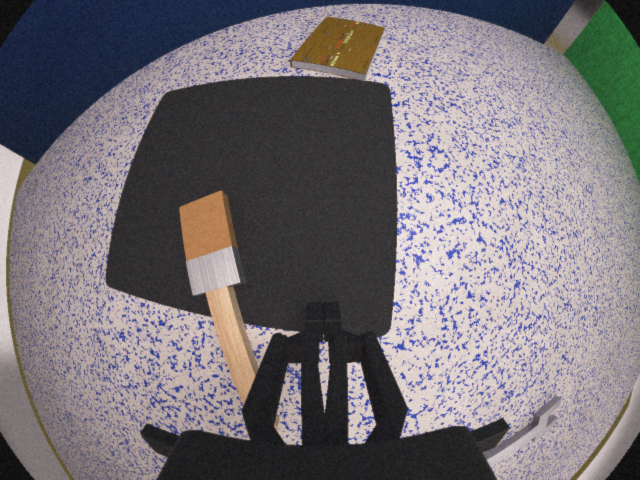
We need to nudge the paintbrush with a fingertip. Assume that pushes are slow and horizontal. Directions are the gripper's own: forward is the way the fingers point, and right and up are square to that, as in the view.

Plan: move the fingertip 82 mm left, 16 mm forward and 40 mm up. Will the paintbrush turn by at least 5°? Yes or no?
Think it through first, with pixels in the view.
The push goes from (323, 312) to (211, 249).
In the view, it goes mostly left.
The center of mass is at (221, 297).
The push's line passes above the center of mass.
Pushing left, above the center of mass, turns it counterclockwise.
Answer: Yes
